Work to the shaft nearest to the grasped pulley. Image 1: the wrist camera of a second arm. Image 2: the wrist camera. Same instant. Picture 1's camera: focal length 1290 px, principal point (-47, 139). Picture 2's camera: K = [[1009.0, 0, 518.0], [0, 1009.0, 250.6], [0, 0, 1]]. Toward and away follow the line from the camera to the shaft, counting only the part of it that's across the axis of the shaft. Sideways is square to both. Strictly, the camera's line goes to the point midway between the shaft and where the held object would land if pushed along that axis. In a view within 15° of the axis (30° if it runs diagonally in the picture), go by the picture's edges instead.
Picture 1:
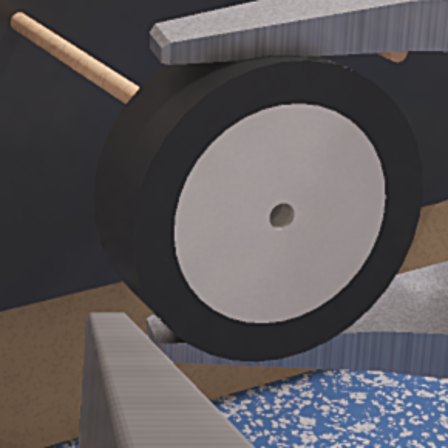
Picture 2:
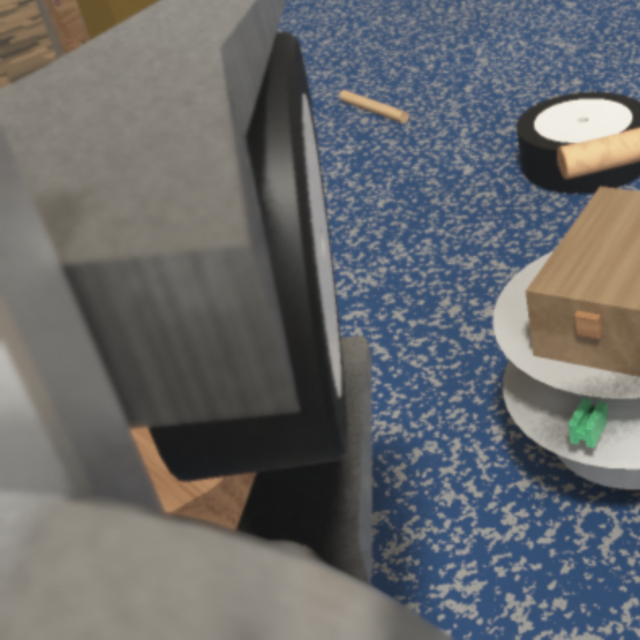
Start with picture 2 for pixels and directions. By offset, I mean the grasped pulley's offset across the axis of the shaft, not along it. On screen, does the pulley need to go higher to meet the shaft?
Yes
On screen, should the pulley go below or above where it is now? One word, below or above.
above
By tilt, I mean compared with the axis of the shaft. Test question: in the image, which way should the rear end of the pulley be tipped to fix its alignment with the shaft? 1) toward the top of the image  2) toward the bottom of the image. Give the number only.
2
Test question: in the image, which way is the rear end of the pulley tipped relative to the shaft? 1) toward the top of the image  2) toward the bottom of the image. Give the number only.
1
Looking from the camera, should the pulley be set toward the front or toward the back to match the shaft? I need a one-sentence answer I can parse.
It should be set toward the front.
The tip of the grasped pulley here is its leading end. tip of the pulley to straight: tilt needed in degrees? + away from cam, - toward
+3°
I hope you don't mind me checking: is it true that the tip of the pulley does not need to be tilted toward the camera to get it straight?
Yes
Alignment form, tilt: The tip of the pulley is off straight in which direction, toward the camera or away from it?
The tip is off straight by 3° toward the camera.
